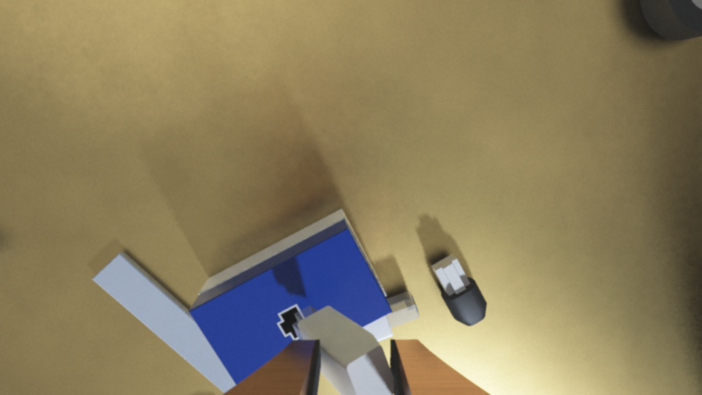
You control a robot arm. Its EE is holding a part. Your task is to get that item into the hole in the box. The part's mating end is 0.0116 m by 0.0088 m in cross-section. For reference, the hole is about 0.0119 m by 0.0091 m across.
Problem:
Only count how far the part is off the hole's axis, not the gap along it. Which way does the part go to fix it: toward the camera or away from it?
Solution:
Away from the camera, 3.8 mm.

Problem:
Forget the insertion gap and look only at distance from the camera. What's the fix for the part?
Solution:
Move it away from the camera.

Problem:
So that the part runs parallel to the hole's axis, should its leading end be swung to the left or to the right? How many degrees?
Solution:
19° right

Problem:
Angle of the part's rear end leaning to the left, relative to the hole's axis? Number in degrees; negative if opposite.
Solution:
-19

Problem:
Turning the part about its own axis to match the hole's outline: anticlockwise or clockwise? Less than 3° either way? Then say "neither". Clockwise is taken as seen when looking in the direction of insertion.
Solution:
anticlockwise

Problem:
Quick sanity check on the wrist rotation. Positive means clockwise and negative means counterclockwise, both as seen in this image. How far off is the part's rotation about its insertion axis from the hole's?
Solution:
8°

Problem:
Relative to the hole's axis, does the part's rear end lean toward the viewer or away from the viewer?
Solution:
toward

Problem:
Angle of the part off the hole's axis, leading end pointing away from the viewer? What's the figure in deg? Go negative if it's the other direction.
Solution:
11

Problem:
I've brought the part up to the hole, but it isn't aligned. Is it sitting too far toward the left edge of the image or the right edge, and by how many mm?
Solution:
The right edge, 4.7 mm

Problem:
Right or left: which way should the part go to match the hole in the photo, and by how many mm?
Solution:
Left, 4.7 mm
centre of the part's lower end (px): (307, 322)
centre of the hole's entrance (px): (295, 322)
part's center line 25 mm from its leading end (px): (332, 344)
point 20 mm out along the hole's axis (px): (293, 349)
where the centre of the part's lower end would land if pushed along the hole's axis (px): (307, 314)
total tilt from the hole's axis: 22°
